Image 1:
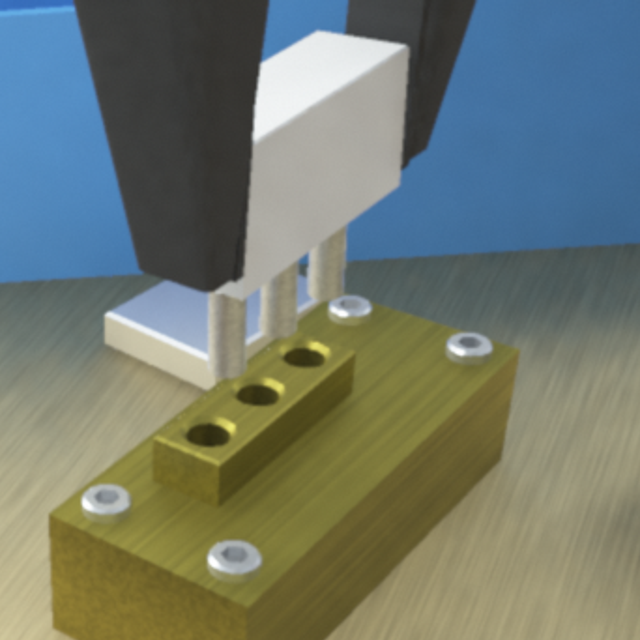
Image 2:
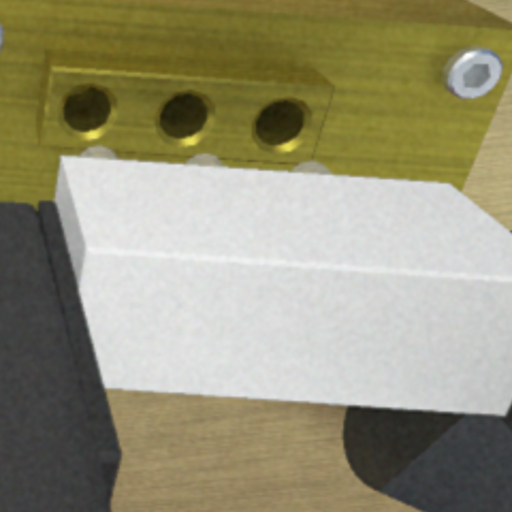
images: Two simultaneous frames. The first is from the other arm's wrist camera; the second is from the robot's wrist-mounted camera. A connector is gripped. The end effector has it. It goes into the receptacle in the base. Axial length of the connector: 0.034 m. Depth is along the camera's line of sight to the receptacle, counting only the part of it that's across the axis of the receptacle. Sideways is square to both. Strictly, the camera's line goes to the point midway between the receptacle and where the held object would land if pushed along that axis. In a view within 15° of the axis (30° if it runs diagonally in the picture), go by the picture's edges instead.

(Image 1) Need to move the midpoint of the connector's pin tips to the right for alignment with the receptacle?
no
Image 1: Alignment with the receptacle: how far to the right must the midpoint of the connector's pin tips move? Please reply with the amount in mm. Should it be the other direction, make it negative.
-2.1
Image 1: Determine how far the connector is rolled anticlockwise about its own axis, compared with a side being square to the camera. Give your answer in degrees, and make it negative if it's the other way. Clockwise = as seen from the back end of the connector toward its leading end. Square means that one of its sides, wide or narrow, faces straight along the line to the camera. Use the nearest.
-31
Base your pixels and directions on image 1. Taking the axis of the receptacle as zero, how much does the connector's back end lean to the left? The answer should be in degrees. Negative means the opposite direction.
2
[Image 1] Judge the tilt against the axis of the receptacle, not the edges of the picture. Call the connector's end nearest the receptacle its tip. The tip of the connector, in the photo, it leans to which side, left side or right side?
right
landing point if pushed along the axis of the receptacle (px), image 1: (273, 396)
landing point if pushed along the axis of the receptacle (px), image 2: (181, 136)
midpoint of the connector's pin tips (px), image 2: (202, 173)
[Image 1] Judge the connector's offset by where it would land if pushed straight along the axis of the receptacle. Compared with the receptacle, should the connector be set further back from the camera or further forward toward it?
Further back
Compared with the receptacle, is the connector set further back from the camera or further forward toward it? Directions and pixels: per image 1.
Further forward
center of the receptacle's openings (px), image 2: (184, 118)
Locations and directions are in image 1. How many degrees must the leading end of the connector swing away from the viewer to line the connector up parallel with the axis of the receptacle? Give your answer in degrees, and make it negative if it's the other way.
1
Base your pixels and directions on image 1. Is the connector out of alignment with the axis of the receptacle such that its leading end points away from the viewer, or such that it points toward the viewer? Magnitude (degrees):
toward, 1°
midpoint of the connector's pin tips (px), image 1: (277, 329)
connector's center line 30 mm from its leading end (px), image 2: (291, 313)
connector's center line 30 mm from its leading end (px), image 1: (283, 113)
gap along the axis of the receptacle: 10.6 mm
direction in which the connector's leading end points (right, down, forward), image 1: [0.10, 0.83, 0.55]
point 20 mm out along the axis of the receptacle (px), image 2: (228, 190)
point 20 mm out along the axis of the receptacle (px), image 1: (265, 261)
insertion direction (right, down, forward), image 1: [0.07, 0.82, 0.57]
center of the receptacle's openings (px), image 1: (258, 391)
